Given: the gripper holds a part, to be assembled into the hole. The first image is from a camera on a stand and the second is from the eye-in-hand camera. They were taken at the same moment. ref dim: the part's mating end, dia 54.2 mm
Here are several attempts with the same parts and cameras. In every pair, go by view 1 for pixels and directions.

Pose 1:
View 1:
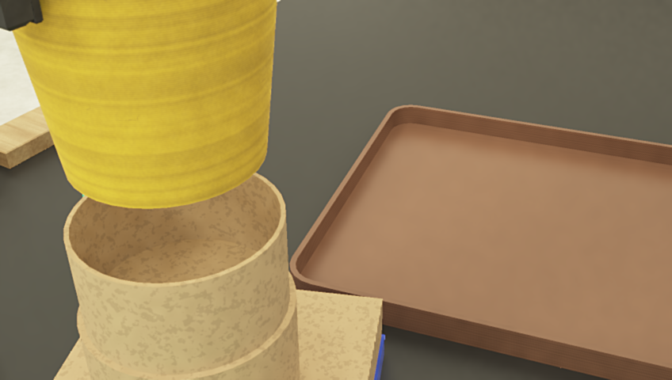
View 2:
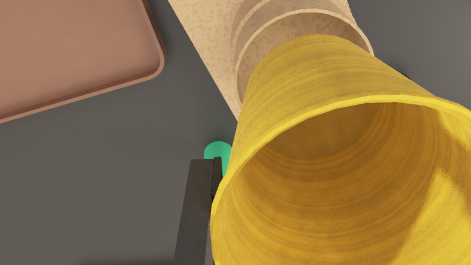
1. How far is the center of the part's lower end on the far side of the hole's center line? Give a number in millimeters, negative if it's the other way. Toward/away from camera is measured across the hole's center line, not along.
0.0
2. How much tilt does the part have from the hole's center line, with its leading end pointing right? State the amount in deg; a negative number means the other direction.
0
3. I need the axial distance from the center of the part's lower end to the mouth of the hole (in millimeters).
21.3

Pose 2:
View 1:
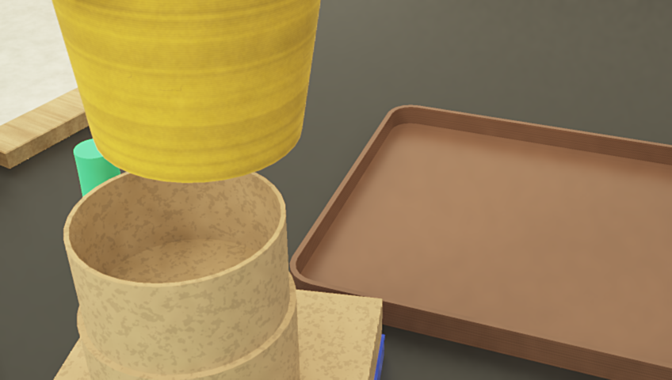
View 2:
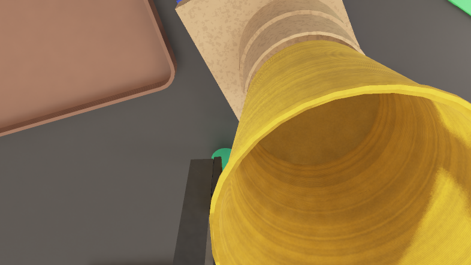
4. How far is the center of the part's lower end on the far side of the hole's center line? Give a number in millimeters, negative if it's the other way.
-4.2
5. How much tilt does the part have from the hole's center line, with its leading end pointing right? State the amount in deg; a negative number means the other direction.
-2
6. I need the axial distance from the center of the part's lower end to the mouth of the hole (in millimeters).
30.7
